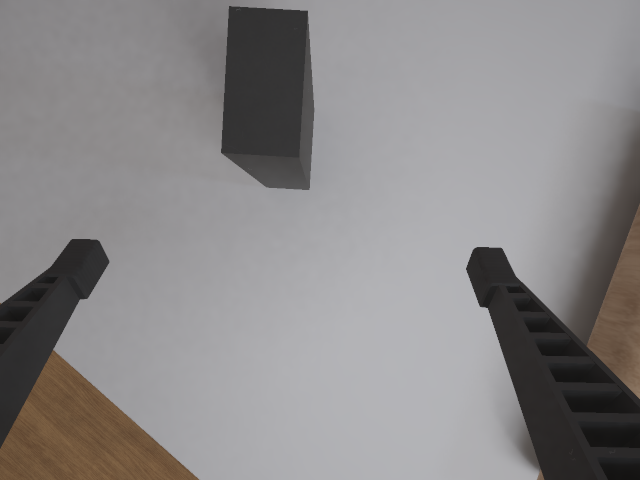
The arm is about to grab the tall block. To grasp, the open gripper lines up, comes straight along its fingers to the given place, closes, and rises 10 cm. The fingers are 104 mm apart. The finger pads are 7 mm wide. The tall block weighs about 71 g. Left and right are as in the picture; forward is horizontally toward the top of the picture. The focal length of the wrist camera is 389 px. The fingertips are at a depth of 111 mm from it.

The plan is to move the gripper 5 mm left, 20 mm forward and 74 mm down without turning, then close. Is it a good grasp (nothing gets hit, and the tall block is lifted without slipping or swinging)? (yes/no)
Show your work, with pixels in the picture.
Open fingertips: (182, 201) and (400, 205)
Their height above the table: 13 mm
Way in: clear.
Between the pads: nothing. They close 7 mm to the side of it.
Answer: no

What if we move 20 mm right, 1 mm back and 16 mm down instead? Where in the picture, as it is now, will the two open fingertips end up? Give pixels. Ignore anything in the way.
(195, 251) and (512, 258)

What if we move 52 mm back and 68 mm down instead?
(188, 355) and (412, 359)
